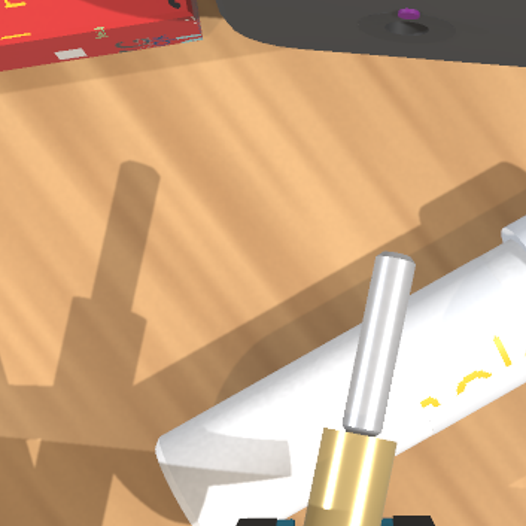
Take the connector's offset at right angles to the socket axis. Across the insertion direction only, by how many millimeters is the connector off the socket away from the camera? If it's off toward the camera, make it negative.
+2 mm
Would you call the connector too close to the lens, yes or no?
No
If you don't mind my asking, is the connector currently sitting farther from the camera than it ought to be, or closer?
farther
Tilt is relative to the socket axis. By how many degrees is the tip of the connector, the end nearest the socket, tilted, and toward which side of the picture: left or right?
7° to the right
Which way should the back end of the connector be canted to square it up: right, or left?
It should be canted right.
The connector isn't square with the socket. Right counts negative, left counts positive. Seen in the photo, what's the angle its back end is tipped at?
7°
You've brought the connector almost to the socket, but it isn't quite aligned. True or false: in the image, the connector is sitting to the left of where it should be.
False
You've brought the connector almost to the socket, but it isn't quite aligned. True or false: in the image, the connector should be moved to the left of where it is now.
True
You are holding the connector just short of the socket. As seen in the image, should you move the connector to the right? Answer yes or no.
No
